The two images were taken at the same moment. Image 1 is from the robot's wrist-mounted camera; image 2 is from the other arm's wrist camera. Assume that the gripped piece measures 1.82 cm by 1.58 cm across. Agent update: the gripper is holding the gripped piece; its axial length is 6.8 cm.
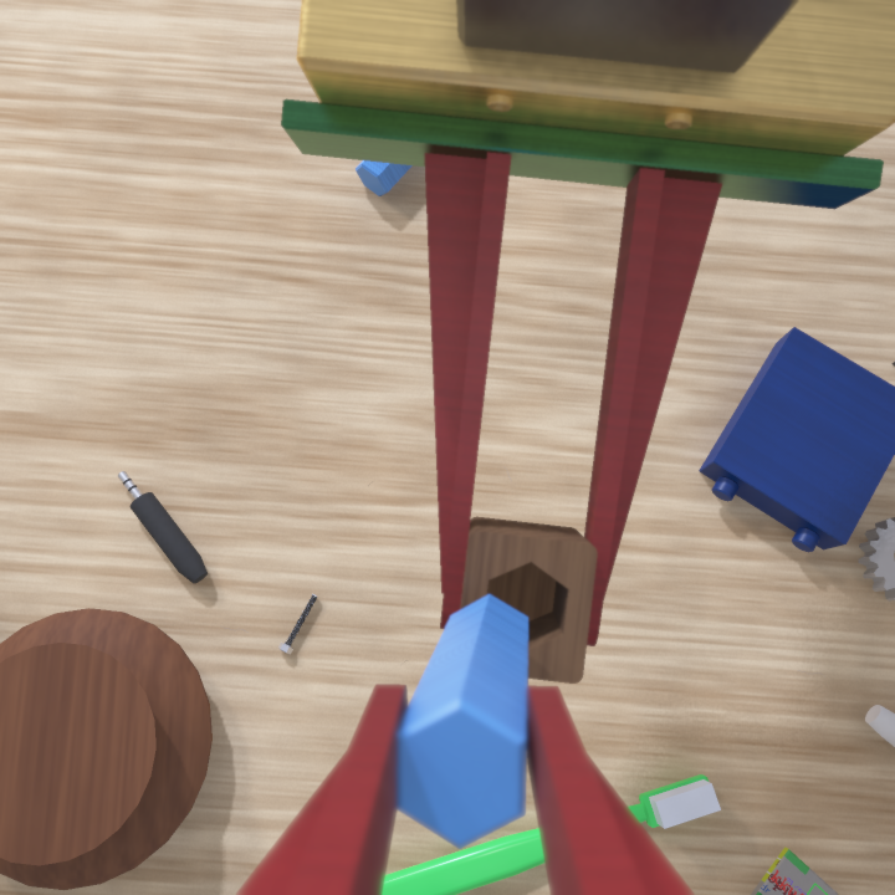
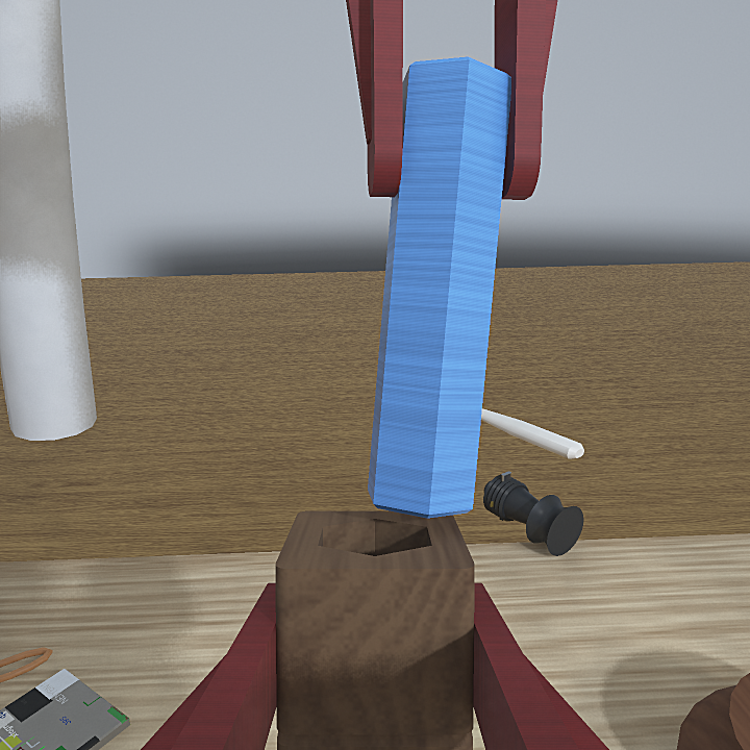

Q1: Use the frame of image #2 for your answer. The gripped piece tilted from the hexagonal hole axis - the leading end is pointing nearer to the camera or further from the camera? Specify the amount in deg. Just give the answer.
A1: 0.4° further

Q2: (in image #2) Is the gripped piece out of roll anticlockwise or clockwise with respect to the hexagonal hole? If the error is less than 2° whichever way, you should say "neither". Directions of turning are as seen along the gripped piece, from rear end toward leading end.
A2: Anticlockwise

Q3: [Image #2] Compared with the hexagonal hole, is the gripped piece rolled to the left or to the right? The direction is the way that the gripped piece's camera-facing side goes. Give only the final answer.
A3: Right

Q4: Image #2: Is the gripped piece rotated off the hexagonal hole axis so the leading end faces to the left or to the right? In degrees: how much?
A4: 4.7° left

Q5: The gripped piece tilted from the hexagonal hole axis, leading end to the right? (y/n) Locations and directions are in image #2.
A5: No

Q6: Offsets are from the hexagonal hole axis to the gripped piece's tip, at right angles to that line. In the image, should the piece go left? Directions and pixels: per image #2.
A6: Yes

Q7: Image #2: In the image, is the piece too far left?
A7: No

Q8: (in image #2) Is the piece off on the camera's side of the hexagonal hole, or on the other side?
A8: the other side

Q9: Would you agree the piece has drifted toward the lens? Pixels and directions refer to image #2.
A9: No
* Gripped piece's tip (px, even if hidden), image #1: [489, 637]
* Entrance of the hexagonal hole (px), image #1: [526, 607]
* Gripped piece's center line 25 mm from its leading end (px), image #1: [481, 673]
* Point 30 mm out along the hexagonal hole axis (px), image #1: [538, 647]
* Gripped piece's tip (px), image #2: [417, 503]
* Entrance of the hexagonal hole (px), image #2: [375, 535]
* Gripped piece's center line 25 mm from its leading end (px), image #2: [431, 350]
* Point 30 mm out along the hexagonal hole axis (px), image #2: [375, 340]
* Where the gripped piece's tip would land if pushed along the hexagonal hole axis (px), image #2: [417, 524]
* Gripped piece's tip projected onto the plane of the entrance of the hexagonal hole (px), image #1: [489, 633]

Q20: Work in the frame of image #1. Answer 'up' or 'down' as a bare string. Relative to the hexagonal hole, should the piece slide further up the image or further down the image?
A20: up

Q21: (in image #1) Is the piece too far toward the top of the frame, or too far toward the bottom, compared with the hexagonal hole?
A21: Too far toward the bottom

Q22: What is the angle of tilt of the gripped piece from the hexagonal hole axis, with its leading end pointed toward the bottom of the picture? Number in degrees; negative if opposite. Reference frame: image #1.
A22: 1.0

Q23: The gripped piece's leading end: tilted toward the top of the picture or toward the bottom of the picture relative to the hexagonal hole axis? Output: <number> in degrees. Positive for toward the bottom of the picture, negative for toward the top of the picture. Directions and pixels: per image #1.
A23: 1.0
